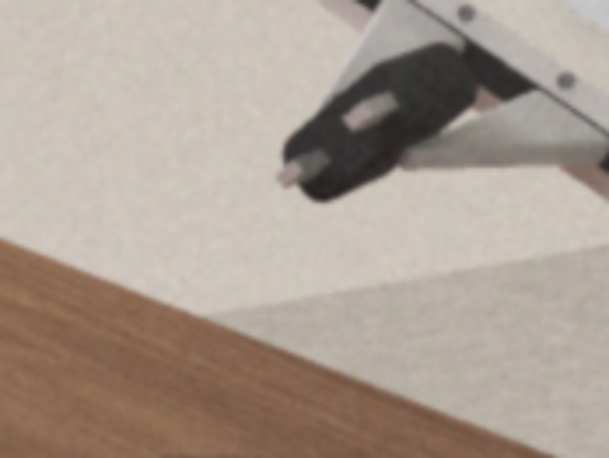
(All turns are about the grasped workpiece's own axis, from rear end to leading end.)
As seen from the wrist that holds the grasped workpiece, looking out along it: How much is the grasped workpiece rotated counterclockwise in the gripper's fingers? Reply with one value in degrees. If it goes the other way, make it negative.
21
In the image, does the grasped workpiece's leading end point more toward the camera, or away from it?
Toward
